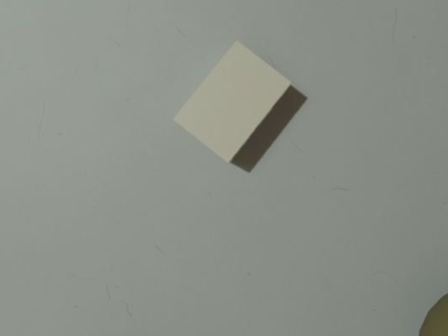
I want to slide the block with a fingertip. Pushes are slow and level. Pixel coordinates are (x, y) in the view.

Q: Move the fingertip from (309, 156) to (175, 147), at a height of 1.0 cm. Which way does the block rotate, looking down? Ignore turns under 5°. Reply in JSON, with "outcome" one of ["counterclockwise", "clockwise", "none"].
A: {"outcome": "clockwise"}

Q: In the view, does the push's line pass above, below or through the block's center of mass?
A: Below it

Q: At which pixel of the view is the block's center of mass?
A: (233, 103)

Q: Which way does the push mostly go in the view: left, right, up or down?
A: left
